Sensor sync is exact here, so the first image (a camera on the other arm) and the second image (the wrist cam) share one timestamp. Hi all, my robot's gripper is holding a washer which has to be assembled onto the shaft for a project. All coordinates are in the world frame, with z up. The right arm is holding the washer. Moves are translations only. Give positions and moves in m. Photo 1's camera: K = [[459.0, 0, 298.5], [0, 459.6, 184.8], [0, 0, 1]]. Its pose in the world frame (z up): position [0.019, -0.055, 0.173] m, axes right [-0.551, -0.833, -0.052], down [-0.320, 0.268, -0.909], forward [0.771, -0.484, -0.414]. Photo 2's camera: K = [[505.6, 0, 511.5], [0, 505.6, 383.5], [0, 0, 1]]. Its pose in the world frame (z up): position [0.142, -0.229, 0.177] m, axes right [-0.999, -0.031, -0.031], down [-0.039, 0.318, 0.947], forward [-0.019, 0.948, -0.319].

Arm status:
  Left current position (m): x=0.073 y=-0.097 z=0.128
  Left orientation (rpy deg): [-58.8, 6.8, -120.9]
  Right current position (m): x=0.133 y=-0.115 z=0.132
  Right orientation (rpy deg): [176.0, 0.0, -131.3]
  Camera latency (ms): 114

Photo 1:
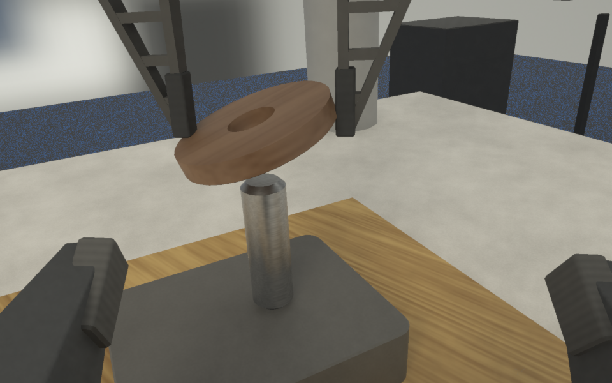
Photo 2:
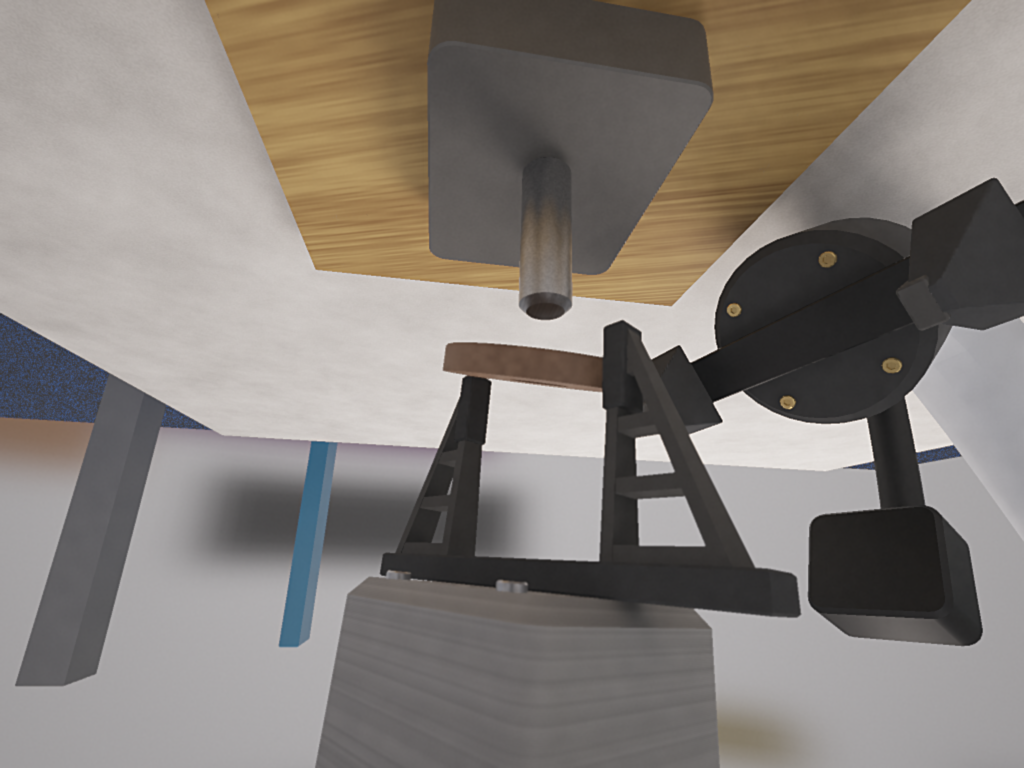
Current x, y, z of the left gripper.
x=0.073 y=-0.097 z=0.128
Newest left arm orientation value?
[-58.8, 6.8, -120.9]
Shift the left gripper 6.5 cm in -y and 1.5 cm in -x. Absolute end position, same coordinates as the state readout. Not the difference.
x=0.058 y=-0.162 z=0.128
